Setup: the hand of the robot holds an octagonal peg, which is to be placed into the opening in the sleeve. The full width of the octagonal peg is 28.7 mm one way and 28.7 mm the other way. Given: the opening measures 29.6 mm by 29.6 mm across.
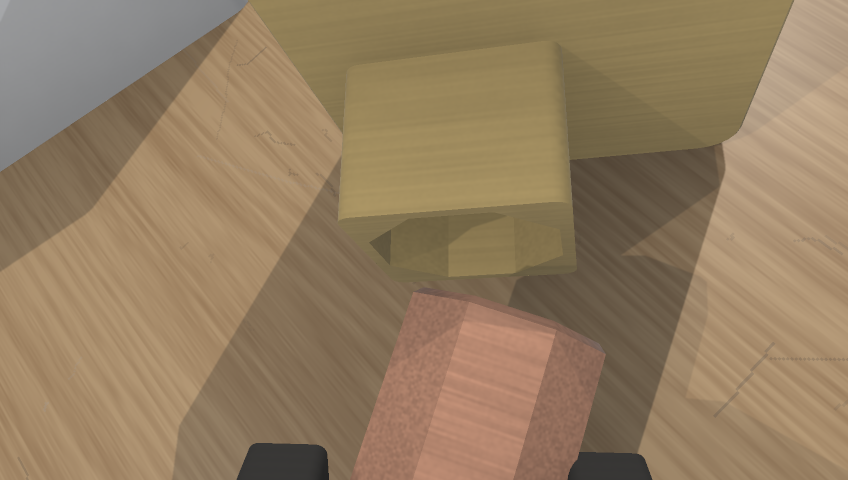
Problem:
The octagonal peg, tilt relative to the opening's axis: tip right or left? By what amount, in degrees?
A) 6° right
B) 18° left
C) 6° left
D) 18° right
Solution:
D
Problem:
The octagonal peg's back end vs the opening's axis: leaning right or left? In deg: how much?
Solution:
Left, 18°
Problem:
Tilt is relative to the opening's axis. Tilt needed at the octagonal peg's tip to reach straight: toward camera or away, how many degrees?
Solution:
Away, 6°
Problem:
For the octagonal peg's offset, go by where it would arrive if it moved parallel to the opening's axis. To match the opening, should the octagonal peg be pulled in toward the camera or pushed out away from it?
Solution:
Pushed out
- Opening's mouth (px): [468, 248]
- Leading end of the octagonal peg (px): [507, 319]
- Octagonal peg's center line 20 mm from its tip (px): [467, 448]
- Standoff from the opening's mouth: 11.9 mm
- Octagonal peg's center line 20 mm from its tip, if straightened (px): [511, 456]
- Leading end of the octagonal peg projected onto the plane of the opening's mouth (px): [505, 245]
